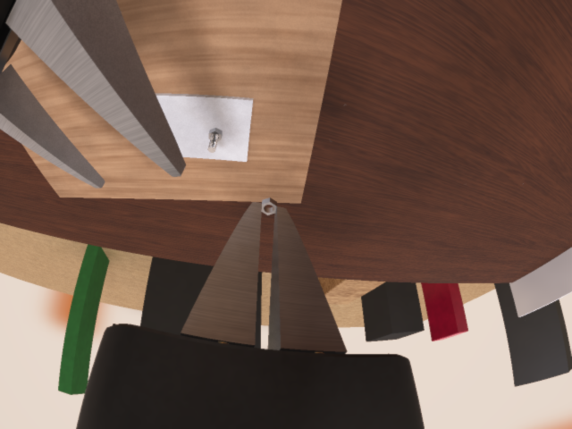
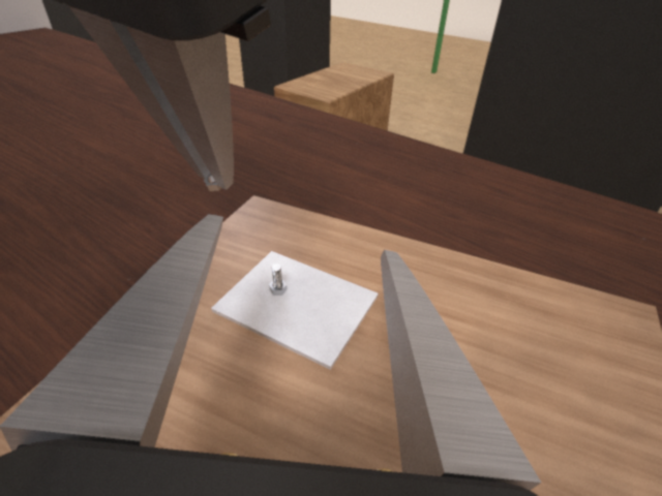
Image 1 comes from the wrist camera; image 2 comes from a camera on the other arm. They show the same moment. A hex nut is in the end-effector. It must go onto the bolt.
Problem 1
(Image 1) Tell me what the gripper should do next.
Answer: Swing the hex nut's back end 4 deg right and 16 deg away from the camera, pivoting on its leading end. Move the hex nut 44.2 mm left and 3.1 mm towards the camera. Then guide it straight on.
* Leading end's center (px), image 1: x=269, y=203
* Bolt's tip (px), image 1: x=211, y=150
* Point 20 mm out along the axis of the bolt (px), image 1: x=207, y=169
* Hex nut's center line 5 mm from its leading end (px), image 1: x=268, y=208
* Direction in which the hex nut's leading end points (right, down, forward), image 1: [-0.01, -0.63, 0.77]
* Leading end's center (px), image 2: x=215, y=185
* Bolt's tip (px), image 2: x=276, y=266
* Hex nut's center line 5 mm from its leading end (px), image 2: x=213, y=179
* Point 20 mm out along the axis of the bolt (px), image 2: x=274, y=240
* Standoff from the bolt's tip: 40.7 mm
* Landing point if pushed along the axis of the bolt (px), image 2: x=225, y=239
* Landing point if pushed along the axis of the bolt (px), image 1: x=270, y=160
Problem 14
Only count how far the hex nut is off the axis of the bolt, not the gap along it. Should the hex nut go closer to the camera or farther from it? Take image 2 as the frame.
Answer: Closer
